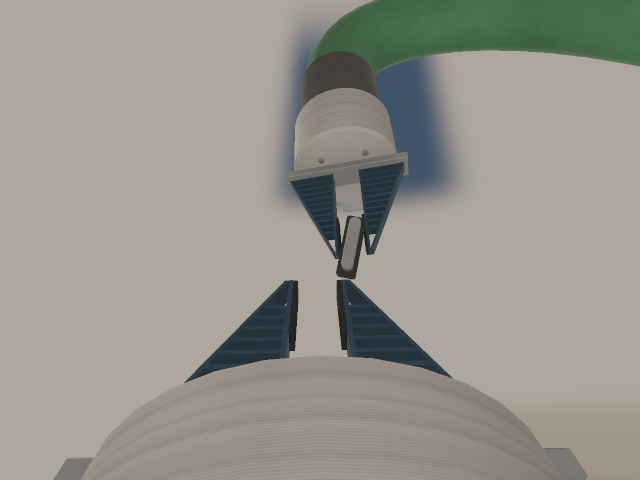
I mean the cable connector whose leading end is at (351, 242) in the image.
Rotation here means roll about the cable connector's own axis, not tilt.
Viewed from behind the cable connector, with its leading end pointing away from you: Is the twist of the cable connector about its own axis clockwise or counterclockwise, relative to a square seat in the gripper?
counterclockwise

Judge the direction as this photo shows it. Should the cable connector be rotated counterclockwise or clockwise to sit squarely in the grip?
counterclockwise
